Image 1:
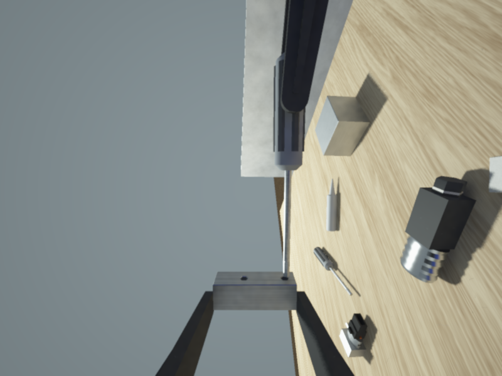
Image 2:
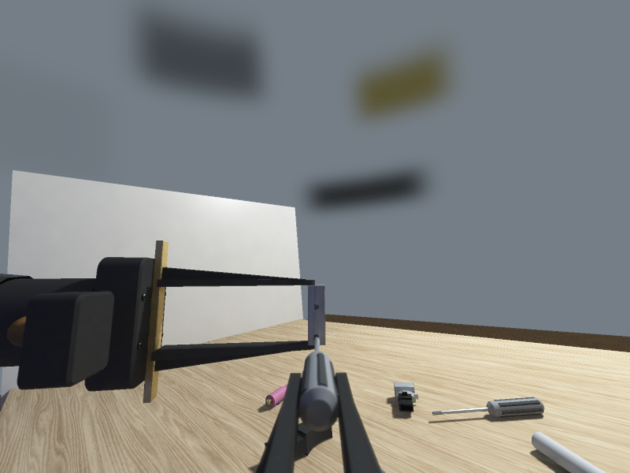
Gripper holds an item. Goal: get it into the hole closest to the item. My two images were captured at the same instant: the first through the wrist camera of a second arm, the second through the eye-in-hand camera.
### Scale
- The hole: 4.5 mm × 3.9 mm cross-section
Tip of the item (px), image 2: (317, 339)
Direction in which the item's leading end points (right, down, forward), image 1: [0.00, 0.99, 0.15]
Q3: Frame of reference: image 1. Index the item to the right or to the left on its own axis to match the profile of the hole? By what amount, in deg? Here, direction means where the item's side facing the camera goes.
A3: Hard to tell from this view: probably between 3.0° right and 52.0° right. I'd look again from closer, or from another side.
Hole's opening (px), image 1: (284, 278)
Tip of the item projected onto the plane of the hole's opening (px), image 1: (286, 277)
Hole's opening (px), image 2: (316, 337)
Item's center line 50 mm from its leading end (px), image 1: (287, 193)
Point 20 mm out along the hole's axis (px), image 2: (316, 343)
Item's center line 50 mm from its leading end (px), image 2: (317, 356)
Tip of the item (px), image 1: (286, 276)
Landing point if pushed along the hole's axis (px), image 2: (317, 338)
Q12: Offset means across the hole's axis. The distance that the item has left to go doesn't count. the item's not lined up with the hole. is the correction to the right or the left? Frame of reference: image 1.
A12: to the left
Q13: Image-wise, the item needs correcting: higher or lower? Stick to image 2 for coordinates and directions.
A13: Higher
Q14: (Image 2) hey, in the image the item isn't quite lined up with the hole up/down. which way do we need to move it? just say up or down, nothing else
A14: up
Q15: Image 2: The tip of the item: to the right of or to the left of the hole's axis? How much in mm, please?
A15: Right, 0.7 mm
